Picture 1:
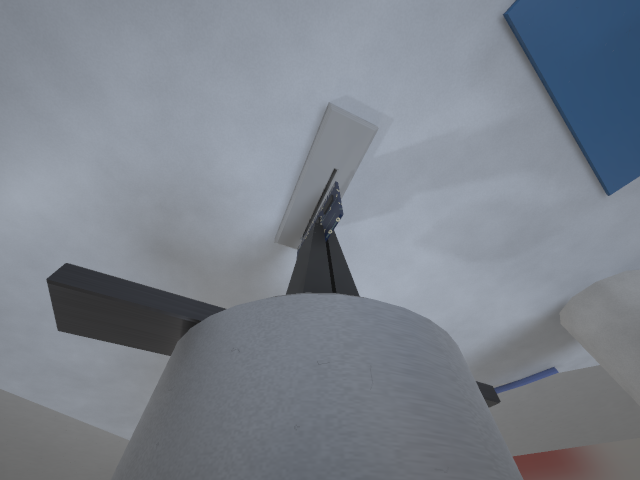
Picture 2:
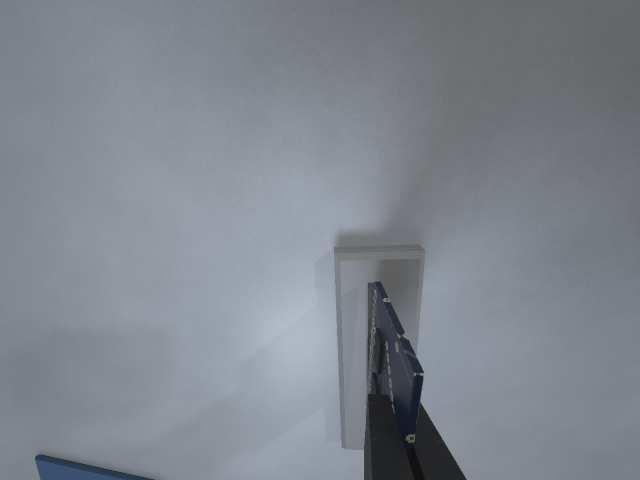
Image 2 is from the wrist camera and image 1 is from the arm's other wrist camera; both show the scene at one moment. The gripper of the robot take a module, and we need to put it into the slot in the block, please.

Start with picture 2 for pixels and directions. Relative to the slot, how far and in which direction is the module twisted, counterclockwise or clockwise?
It's twisted 3° clockwise.
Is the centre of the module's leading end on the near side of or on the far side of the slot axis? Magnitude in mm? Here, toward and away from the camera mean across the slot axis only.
near side, 3 mm
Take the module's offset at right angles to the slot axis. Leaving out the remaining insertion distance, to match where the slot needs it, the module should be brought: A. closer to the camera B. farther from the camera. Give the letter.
B
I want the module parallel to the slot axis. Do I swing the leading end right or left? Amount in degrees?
right, 2 degrees
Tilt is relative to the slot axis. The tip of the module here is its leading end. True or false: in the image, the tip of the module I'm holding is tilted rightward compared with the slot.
False
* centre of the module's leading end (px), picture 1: (316, 218)
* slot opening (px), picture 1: (317, 208)
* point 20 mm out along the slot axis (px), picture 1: (319, 226)
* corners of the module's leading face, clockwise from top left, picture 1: (334, 181), (337, 183), (300, 248), (297, 247)
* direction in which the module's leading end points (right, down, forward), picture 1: [0.00, -0.61, 0.79]
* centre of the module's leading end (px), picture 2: (372, 353)
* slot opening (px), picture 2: (370, 349)
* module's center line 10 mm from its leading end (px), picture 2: (378, 378)
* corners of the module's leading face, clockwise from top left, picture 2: (374, 282), (380, 282), (370, 412), (365, 412)
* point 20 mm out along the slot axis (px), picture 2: (380, 403)
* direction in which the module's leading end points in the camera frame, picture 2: [0.04, -0.30, 0.95]
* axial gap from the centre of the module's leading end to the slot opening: 6 mm
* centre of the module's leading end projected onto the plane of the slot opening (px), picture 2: (369, 341)
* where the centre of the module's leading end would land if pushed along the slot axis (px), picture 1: (315, 213)
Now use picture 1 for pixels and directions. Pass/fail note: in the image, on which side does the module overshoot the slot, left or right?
Left
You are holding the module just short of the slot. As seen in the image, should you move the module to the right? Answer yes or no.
Yes
